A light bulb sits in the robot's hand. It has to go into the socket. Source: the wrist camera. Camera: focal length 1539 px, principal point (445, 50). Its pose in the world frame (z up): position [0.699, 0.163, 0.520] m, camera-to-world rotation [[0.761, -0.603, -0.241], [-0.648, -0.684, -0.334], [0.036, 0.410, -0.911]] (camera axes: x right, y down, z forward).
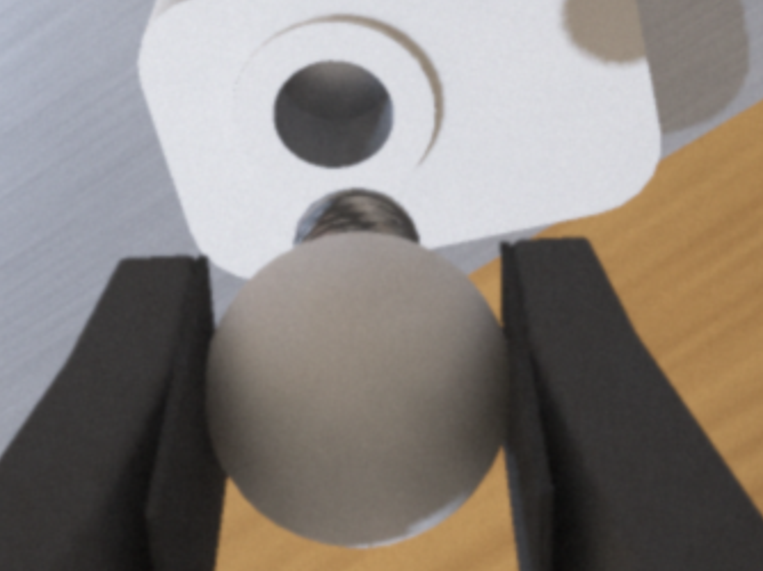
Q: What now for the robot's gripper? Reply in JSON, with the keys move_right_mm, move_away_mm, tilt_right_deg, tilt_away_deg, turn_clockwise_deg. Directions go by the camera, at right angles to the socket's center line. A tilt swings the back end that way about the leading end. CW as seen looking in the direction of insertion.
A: {"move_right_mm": -3.4, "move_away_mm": 1.5, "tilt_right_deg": -1, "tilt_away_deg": 7, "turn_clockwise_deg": 0}

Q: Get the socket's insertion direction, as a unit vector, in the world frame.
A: [0.00, 0.00, -1.00]

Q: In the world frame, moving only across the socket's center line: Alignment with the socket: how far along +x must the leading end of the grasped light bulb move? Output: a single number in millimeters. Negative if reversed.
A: -3.5

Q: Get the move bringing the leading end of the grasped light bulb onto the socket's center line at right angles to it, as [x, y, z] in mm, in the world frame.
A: [-3.5, 1.3, 0.0]

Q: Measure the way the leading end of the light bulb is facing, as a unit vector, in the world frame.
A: [-0.10, -0.08, -0.99]

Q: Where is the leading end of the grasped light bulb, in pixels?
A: (356, 244)

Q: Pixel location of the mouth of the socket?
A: (333, 115)

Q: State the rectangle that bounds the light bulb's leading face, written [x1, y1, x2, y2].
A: [294, 186, 418, 300]

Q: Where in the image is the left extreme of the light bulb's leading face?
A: (293, 242)

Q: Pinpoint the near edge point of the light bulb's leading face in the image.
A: (359, 186)

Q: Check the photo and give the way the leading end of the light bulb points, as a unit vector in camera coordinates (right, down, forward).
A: [-0.06, -0.29, 0.95]

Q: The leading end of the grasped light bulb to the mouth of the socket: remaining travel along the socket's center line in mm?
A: 33.5 mm

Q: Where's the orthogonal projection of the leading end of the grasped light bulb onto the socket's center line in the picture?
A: (324, 255)

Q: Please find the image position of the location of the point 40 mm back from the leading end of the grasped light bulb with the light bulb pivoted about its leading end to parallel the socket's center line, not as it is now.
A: (348, 495)

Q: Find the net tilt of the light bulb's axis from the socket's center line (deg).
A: 7°
